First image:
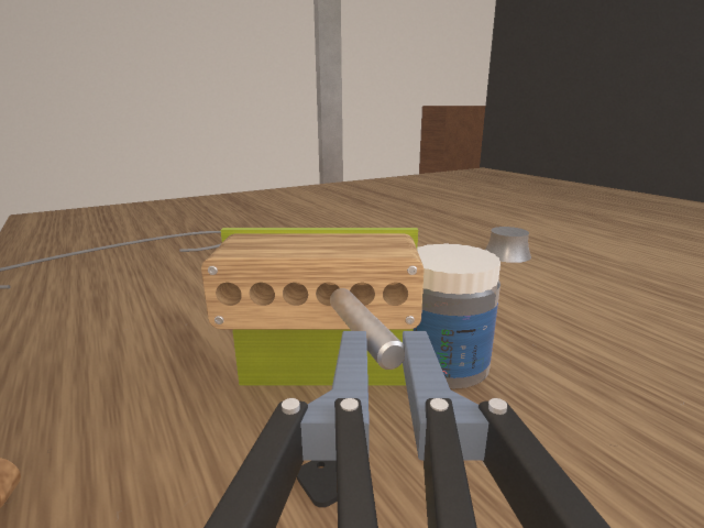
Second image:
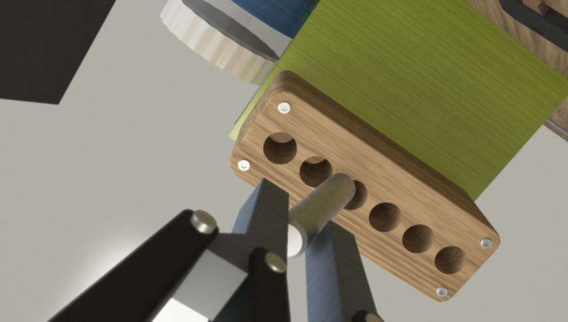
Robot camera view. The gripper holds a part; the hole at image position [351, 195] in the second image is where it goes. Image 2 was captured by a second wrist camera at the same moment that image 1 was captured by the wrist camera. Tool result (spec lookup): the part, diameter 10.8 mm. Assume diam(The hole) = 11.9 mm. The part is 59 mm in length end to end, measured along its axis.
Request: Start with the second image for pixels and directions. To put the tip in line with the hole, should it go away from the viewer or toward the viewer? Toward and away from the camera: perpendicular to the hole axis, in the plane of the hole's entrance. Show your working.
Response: The second image: tip at (341, 187), hole at (351, 195)
The first image: tip at (340, 298), hole at (328, 294)
Let g be the gap along the axis, d the offset away from the second image's camera, and s the offset to the right in the second image
s ≈ -2.8 mm
In the second image it looks -3.4 mm out along the axis: 0.41 g + 0.91 d + 0.02 s = -3.4
In the first image it looks 1.2 mm out along the axis: 0.41 g - 0.48 d + 0.77 s = 1.2
Solving: g = 2.5 mm, d = -4.8 mm
Answer: Away
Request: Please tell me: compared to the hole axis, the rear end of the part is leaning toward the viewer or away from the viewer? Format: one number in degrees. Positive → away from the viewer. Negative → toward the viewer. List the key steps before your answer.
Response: Tip at (341, 187)
50 mm back along its center line: (296, 229)
If it were straight, that would be at (356, 259)
The difference has a component of 36.1 px toward the viewer
At about 3.38 px/mm, that's 36.1 / 3.38 = 10.7 mm
Its rear end leans asin(10.7 / 50) = 12° that way, so its tip points away from the viewer
Answer: -12
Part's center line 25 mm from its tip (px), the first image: (359, 319)
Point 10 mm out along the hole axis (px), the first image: (327, 303)
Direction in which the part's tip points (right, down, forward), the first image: [-0.34, -0.28, 0.90]
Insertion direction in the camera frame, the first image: [0.00, -0.36, 0.93]
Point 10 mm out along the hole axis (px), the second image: (354, 206)
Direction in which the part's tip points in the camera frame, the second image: [0.33, -0.18, 0.93]
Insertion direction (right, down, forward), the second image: [0.02, -0.34, 0.94]
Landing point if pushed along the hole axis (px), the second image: (340, 184)
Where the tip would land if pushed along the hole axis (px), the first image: (340, 296)
